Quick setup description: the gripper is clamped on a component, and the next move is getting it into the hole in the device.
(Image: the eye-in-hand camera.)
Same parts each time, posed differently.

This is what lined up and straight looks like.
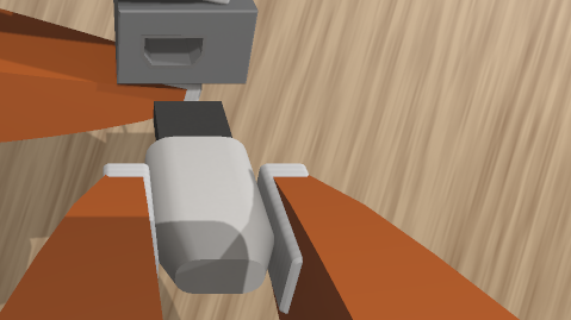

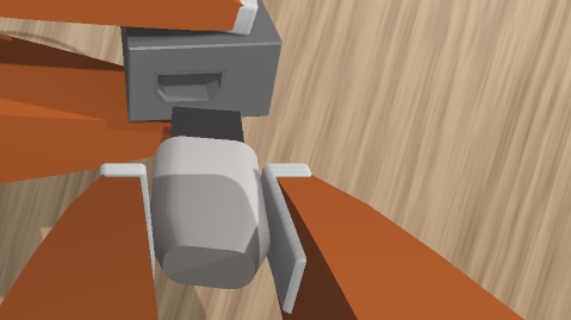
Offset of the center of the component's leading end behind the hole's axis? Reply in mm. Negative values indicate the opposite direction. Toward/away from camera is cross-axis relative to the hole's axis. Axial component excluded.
+0.7

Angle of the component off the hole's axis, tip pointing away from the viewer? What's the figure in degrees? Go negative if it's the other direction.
+11

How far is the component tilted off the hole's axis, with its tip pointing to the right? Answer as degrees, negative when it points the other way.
+6

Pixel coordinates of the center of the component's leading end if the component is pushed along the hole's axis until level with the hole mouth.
(195, 88)

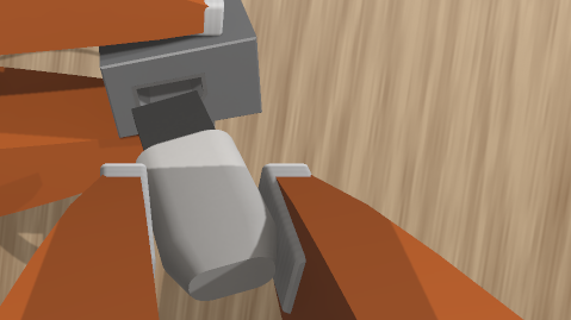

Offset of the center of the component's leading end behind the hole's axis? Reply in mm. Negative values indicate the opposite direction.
-2.5

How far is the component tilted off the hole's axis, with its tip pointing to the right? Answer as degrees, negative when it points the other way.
-8

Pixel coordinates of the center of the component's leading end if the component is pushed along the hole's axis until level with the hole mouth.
(162, 88)

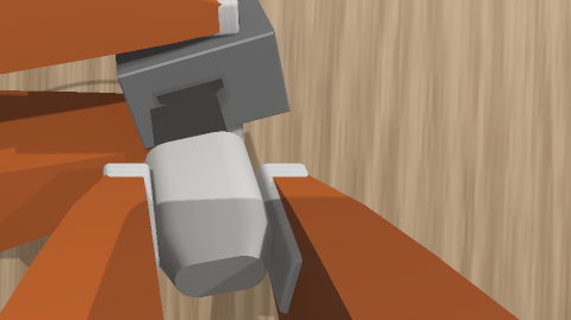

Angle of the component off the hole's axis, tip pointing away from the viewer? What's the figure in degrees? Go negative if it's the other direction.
0

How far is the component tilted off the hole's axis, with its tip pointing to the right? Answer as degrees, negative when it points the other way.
0

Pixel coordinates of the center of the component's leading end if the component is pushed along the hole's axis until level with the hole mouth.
(183, 102)

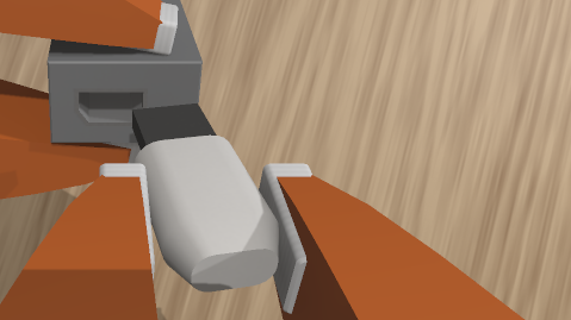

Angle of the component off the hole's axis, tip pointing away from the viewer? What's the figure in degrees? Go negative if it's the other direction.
-3

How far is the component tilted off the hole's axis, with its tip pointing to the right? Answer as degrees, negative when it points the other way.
-9

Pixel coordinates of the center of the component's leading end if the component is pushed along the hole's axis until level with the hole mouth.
(160, 102)
